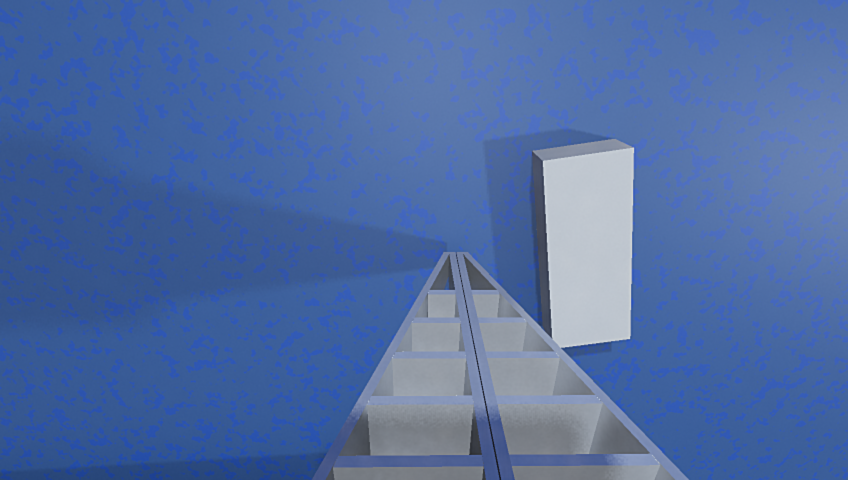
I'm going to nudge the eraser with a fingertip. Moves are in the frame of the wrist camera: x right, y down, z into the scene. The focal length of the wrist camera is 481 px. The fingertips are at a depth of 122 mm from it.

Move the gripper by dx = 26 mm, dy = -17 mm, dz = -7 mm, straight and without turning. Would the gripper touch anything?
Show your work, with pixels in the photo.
Path of the gripper's tip: [455, 263] to [565, 192]
Height above the table: 4 mm to 4 mm
After 19 mm, a finger hits the eraser at [546, 218].
Answer: Yes.
